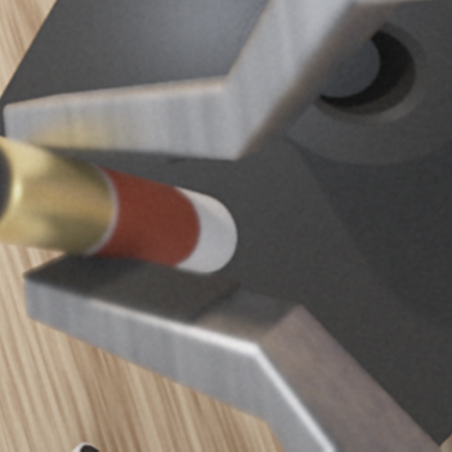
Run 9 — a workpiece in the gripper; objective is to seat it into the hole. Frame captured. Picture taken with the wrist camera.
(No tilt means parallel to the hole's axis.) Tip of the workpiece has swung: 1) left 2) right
2
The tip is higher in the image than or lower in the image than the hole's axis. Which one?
Lower
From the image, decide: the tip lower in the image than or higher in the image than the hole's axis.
Lower
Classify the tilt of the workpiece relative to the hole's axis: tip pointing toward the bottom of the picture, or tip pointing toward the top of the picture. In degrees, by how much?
Down, 18 degrees
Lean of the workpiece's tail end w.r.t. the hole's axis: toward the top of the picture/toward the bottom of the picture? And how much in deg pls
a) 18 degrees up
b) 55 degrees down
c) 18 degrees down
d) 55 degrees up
a
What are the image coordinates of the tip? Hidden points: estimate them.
(199, 232)
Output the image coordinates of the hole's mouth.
(361, 71)
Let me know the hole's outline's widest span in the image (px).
111 px
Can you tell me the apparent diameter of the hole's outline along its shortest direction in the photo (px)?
89 px
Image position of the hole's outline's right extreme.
(418, 73)
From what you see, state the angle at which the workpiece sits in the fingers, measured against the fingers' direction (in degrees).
92 degrees
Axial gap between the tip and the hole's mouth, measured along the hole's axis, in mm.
Unclear when looking along the axis: roughly 0 to 8 mm. A look from the side would settle it.
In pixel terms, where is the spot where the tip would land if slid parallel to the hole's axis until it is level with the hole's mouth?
(201, 223)
